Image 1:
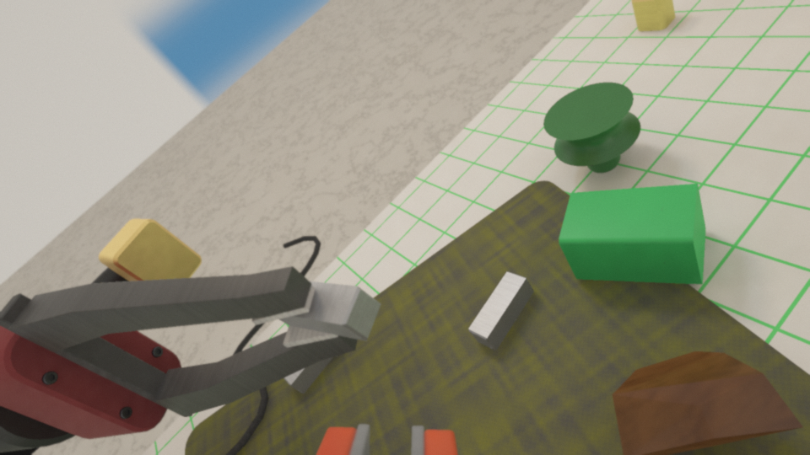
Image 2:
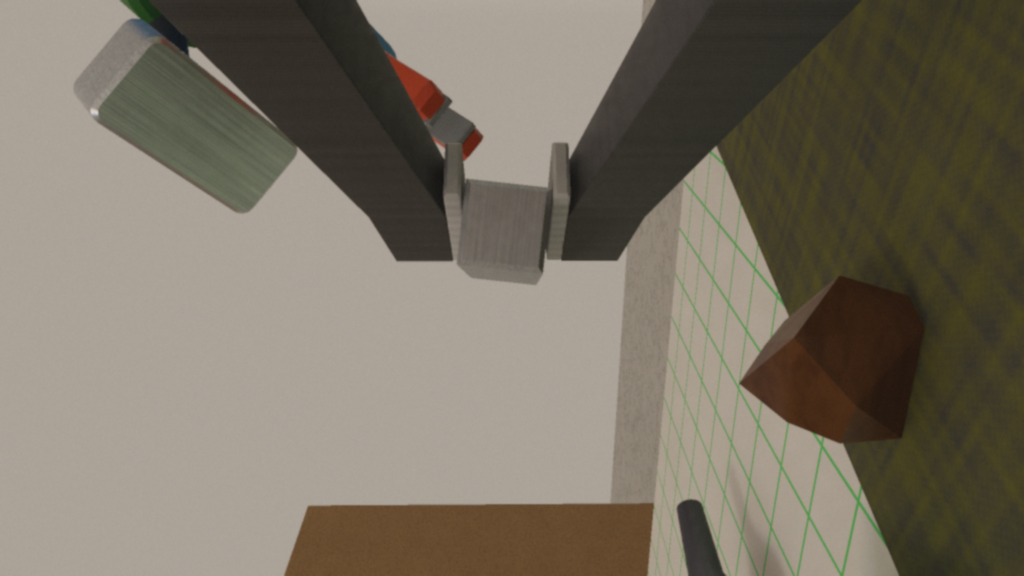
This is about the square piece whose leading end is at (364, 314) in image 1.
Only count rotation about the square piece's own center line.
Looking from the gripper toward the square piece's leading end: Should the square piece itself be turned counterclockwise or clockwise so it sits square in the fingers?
counterclockwise

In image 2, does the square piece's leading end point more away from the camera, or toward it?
away

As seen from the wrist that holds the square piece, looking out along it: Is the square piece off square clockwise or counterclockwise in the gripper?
clockwise

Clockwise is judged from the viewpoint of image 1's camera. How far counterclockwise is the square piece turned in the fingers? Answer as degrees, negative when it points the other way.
7
